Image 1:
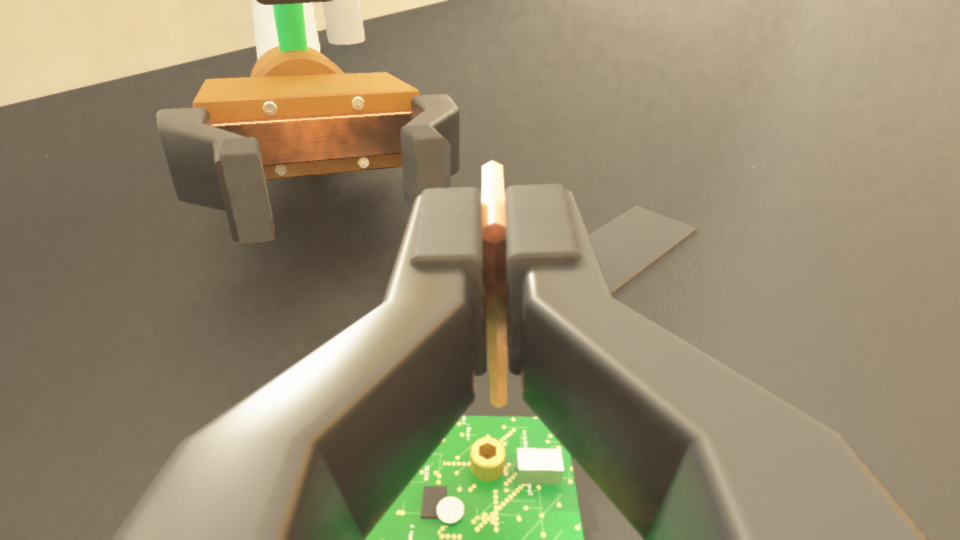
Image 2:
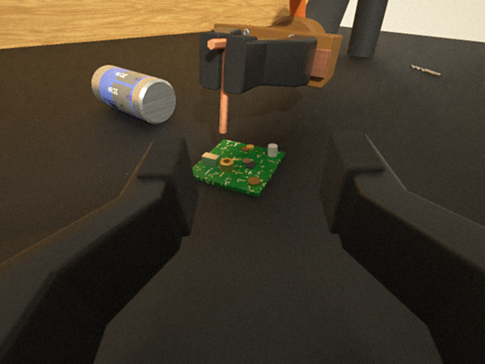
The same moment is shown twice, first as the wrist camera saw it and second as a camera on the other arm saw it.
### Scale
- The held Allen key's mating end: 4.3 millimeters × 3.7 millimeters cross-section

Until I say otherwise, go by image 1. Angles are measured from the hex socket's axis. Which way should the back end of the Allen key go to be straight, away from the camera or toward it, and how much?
Away from the camera, 6 degrees.
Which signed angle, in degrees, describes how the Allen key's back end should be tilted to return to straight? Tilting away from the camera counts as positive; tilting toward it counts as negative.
+6°
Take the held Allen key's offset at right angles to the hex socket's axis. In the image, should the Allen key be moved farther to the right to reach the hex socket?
No
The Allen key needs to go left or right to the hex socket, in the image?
Left
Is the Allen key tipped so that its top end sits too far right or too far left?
left
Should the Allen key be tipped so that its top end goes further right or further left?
right
